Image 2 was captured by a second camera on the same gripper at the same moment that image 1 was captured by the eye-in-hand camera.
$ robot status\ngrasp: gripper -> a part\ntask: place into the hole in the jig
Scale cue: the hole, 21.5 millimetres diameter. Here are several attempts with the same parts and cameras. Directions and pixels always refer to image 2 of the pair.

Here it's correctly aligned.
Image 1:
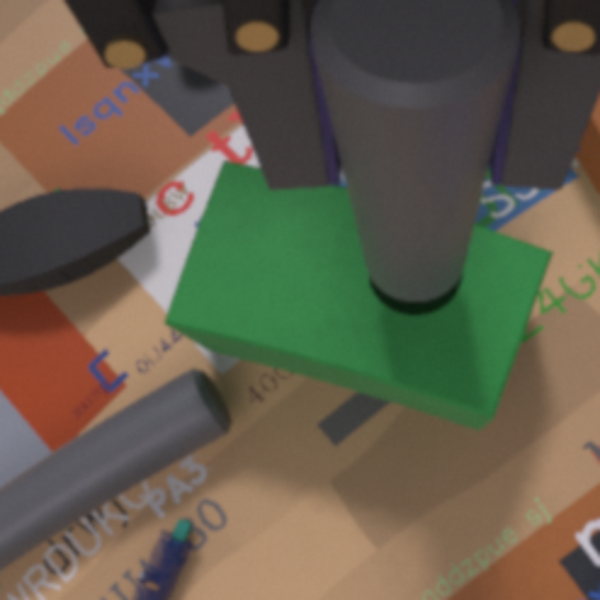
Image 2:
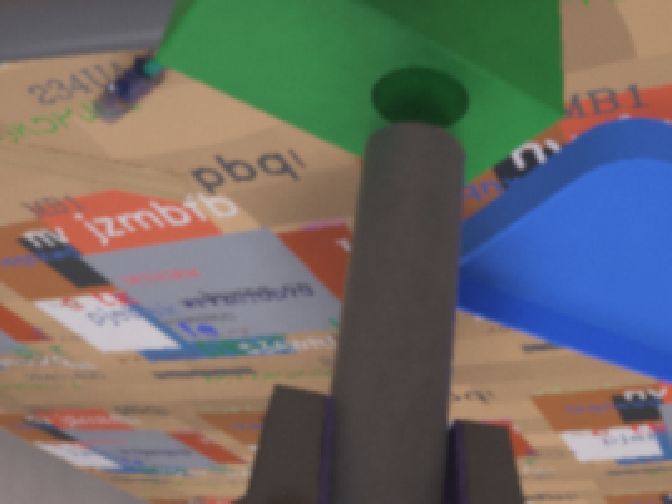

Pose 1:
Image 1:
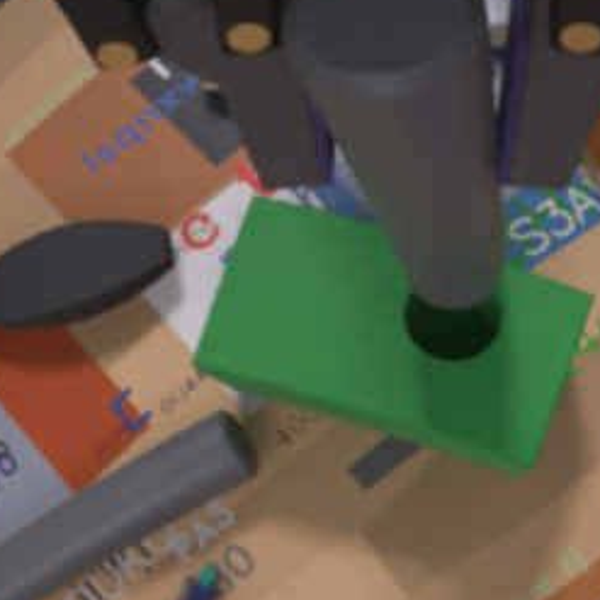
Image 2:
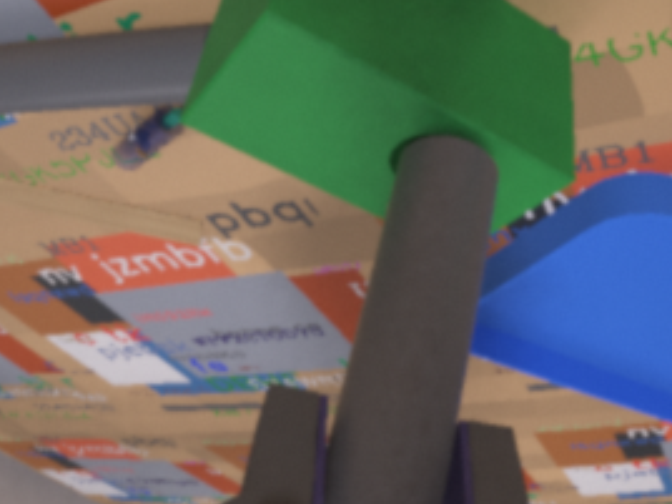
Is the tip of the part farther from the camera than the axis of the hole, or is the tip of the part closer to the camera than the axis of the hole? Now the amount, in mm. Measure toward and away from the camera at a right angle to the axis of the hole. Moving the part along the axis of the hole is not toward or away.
closer, 10 mm
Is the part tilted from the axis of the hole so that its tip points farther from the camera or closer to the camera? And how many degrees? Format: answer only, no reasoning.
farther, 2 degrees
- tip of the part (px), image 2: (450, 163)
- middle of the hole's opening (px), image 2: (436, 164)
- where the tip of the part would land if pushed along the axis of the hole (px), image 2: (452, 138)

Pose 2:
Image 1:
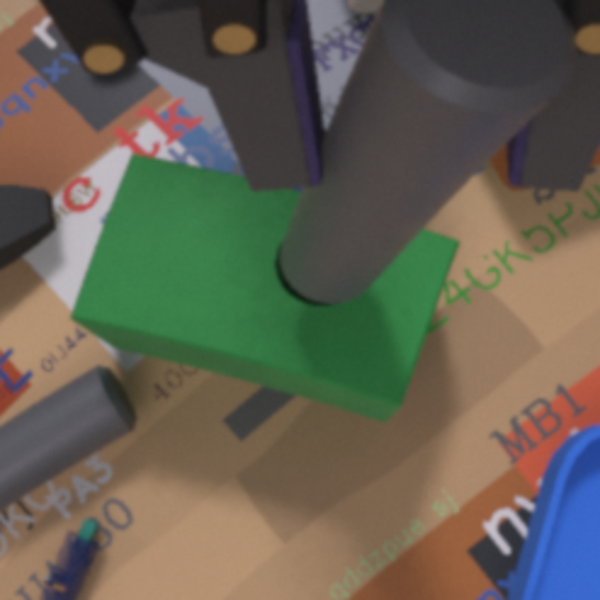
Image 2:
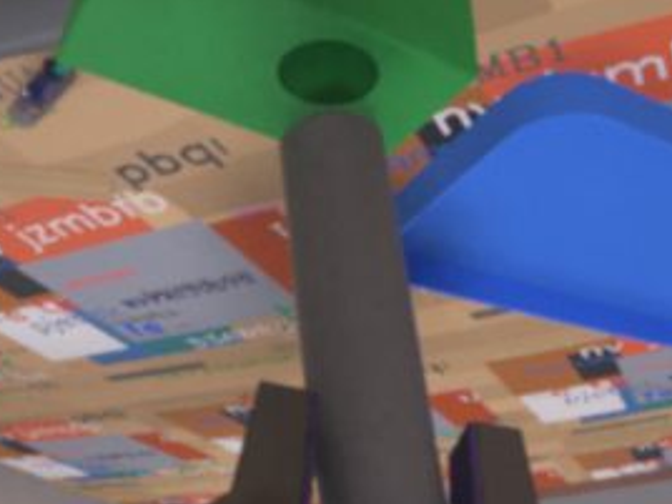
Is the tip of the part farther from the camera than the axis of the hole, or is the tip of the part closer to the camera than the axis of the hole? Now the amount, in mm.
farther, 3 mm
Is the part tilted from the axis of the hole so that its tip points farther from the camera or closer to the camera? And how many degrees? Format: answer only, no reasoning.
closer, 1 degree
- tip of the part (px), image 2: (329, 135)
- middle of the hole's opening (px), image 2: (328, 74)
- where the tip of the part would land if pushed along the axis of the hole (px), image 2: (331, 84)

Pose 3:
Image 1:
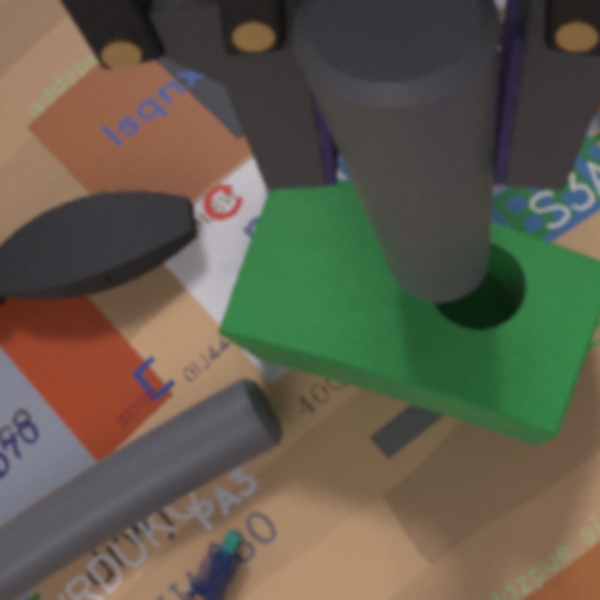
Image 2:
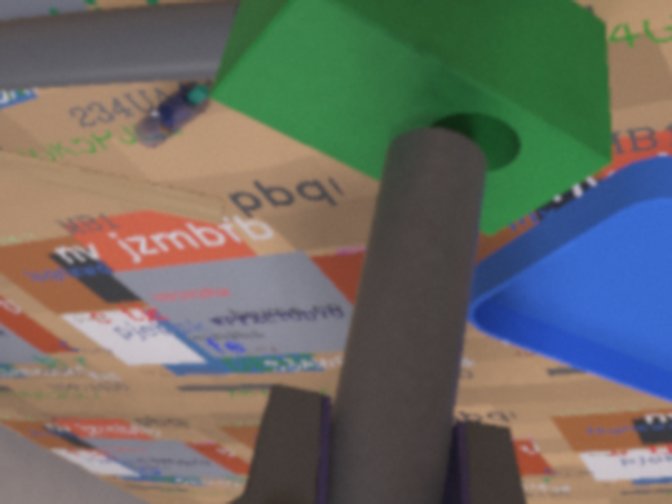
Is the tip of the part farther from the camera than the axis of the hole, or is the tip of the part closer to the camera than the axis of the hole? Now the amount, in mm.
closer, 6 mm
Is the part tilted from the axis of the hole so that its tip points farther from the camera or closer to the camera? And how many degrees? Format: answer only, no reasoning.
farther, 1 degree
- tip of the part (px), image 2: (437, 154)
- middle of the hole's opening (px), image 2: (472, 144)
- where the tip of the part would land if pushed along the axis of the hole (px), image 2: (441, 122)

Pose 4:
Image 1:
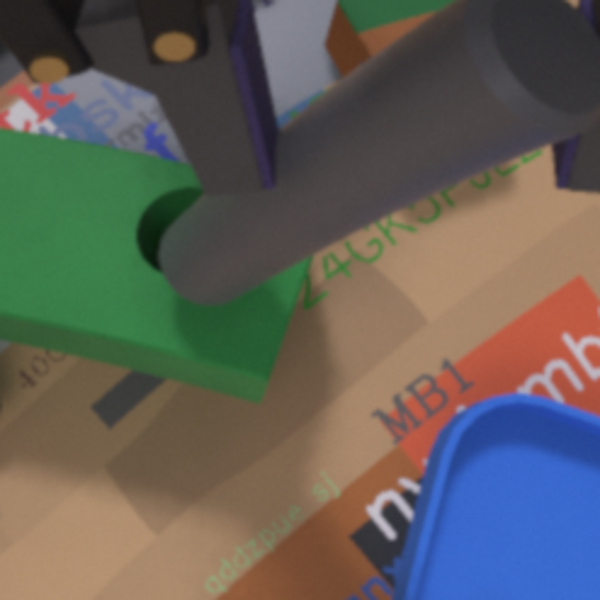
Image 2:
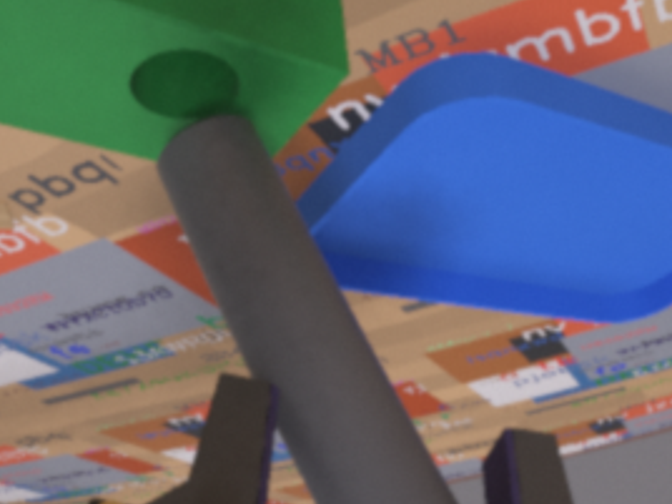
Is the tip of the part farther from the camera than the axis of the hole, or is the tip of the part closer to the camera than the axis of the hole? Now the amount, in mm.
farther, 9 mm
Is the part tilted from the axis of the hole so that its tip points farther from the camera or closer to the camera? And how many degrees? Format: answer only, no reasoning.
closer, 1 degree
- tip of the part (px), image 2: (202, 143)
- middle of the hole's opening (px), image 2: (184, 86)
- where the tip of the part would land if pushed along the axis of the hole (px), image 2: (203, 114)
